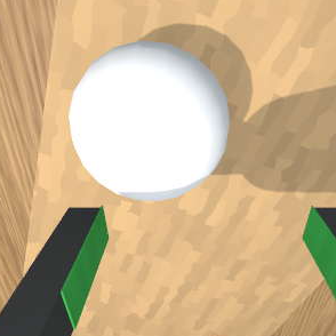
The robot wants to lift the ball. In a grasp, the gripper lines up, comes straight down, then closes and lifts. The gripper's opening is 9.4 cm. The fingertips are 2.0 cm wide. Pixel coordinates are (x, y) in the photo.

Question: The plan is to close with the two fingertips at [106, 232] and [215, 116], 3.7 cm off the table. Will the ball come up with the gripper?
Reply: No
